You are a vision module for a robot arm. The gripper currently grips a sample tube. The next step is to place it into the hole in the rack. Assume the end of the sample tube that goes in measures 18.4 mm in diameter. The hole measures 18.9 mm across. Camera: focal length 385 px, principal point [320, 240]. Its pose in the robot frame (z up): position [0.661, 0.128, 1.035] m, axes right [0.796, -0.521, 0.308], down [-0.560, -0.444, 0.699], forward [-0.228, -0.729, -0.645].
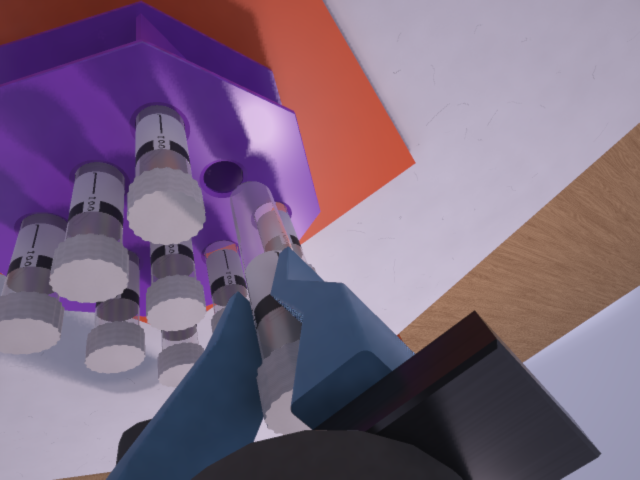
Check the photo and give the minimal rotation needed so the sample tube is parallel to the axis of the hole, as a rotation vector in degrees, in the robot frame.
[9, -4, 0]
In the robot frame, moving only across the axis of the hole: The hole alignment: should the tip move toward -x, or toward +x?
-x
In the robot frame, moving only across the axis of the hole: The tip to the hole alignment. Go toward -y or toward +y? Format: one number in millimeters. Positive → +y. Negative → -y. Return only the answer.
1.7
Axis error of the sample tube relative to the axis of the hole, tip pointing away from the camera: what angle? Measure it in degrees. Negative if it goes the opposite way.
10
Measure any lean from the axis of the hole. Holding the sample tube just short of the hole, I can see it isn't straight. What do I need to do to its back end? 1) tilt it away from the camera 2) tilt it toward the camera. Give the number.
1
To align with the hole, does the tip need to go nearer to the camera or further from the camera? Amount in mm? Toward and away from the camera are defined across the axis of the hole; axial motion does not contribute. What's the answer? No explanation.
further, 3.4 mm
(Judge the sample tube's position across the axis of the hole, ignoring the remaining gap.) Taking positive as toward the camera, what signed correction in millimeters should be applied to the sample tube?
-3.4 mm
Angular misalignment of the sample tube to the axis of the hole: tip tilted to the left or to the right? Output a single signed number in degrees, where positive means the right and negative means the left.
1
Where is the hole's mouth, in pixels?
[224, 179]
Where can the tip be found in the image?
[251, 199]
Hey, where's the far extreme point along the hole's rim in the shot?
[228, 194]
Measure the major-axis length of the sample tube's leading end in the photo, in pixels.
38 px
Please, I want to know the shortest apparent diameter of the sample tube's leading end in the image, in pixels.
33 px
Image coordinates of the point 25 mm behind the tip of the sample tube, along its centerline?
[260, 231]
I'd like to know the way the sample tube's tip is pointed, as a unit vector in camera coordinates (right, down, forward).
[-0.28, -0.58, 0.76]
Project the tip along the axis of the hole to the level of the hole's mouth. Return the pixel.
[241, 169]
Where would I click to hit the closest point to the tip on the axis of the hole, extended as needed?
[231, 209]
